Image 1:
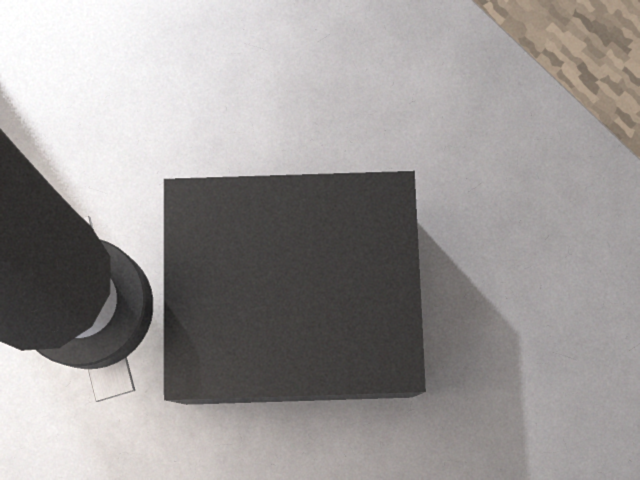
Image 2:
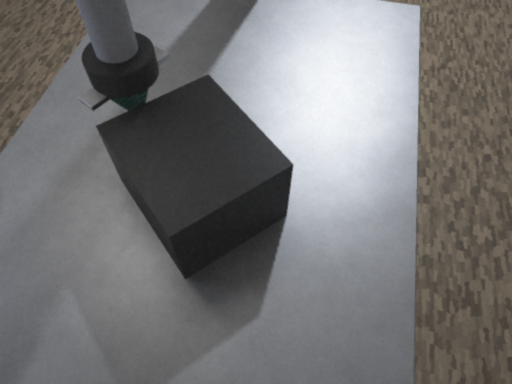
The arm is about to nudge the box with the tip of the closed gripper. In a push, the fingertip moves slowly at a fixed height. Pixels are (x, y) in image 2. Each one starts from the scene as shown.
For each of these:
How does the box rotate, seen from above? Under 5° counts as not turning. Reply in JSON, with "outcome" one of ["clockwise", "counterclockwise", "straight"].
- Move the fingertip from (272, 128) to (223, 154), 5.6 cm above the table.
{"outcome": "straight"}
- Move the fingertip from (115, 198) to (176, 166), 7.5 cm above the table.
{"outcome": "straight"}
